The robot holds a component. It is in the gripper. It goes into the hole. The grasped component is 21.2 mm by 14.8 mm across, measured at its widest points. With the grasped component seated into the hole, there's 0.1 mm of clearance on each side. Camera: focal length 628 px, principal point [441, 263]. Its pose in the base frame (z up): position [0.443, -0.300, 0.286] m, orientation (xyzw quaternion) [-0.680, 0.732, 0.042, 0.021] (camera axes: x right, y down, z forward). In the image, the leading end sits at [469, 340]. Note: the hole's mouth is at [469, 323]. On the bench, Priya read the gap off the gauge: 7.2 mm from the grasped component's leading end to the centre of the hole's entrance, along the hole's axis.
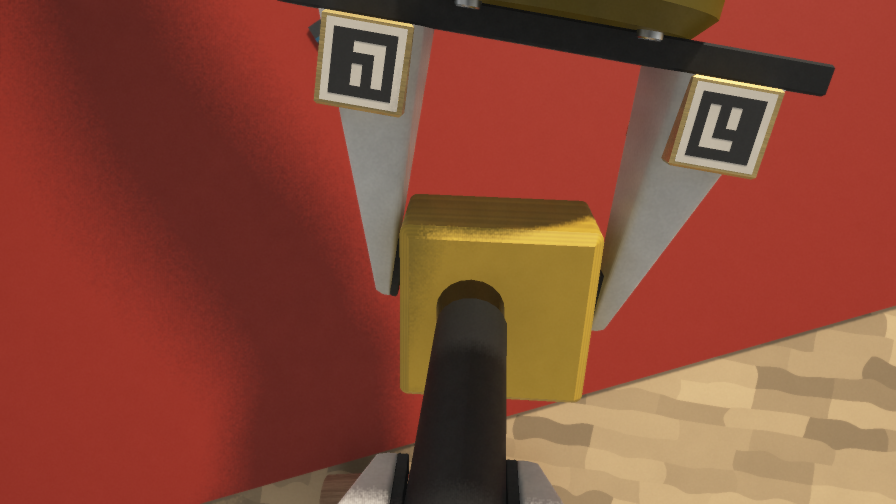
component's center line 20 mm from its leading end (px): [463, 405]
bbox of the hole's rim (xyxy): [435, 280, 504, 363]
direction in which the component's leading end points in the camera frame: [0.09, -0.49, 0.87]
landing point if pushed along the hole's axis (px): [470, 323]
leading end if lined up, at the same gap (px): [469, 340]
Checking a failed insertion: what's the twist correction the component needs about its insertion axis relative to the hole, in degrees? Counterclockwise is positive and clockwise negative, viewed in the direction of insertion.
4°
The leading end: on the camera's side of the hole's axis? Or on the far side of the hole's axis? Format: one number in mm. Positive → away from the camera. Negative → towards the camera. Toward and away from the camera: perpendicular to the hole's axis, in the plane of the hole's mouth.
0.0
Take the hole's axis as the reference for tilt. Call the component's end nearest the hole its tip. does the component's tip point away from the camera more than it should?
no
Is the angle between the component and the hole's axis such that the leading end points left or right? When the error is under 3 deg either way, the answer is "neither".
neither
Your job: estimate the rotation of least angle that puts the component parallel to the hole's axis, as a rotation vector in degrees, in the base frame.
[2, 5, 1]
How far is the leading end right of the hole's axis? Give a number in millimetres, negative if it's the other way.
0.1
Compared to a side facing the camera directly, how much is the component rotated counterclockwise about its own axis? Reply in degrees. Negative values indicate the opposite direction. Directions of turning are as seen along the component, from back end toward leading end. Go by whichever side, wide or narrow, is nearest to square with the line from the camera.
-2
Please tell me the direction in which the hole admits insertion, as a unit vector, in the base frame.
[0.39, 0.00, -0.92]
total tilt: 5 deg
